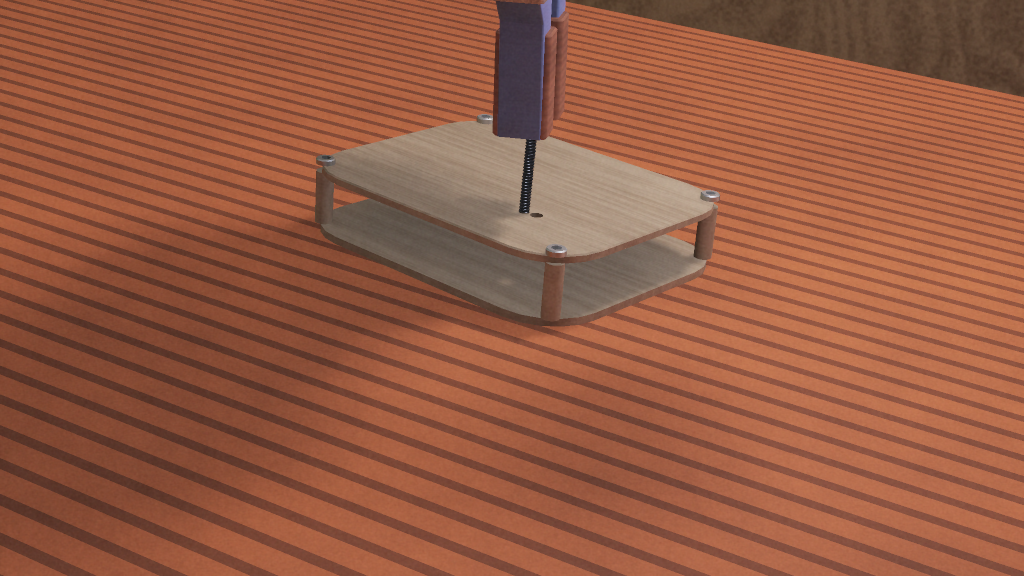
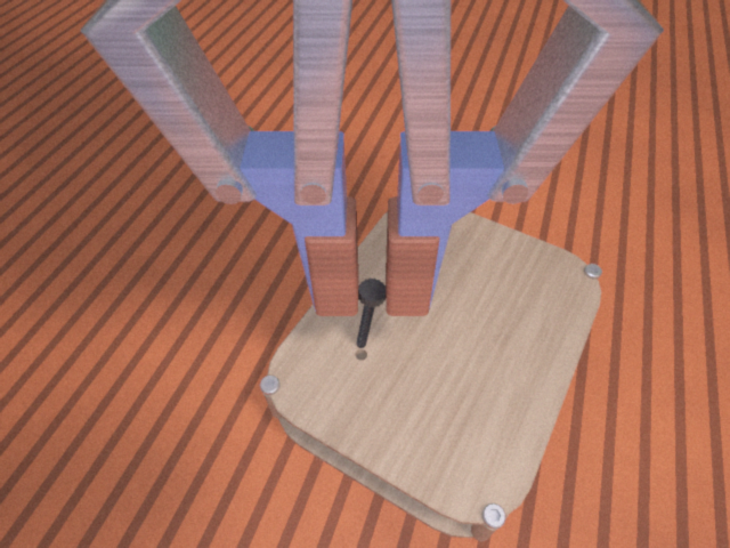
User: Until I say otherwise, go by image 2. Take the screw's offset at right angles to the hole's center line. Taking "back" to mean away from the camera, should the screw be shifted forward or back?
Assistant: forward
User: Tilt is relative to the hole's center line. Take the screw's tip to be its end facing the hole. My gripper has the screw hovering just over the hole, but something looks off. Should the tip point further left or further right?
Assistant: Further right.
